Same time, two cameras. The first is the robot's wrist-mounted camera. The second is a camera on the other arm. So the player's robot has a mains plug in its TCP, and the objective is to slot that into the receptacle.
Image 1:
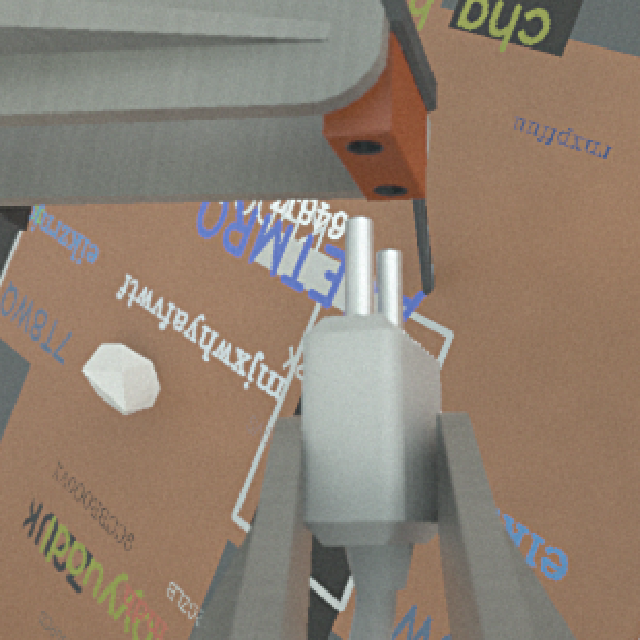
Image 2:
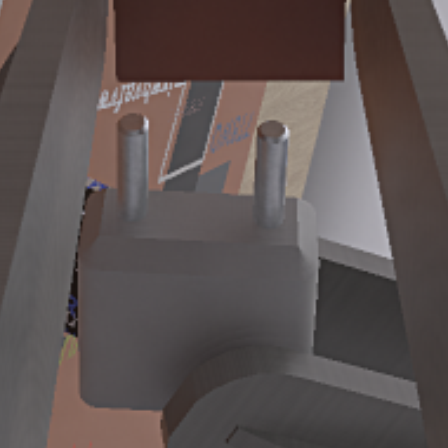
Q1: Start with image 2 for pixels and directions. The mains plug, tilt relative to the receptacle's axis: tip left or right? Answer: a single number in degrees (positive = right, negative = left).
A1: 2
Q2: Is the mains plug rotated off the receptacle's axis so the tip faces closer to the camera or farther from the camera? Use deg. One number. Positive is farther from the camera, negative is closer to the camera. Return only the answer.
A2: -2
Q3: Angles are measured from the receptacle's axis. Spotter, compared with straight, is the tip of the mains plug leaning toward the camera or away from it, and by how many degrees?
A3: Toward the camera, 2°
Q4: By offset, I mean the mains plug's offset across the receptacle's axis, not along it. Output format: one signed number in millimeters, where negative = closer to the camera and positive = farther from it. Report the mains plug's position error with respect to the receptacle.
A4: -1
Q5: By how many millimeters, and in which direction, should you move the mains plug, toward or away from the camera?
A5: 1 mm away from the camera
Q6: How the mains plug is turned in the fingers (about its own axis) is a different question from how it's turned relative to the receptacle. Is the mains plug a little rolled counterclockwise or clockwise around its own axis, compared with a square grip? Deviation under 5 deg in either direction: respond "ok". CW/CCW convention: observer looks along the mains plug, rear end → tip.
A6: counterclockwise
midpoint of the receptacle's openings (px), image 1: (378, 170)
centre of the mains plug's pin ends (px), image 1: (374, 235)
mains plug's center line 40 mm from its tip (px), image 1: (378, 497)
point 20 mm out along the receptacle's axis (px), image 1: (375, 291)
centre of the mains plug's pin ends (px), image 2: (202, 125)
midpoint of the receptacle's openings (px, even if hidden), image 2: (229, 58)
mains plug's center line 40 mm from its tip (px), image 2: (195, 348)
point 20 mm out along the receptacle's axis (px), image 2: (229, 181)
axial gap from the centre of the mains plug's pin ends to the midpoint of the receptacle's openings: 10 mm
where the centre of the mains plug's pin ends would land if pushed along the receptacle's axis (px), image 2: (202, 63)
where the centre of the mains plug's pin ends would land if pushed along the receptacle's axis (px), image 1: (376, 178)
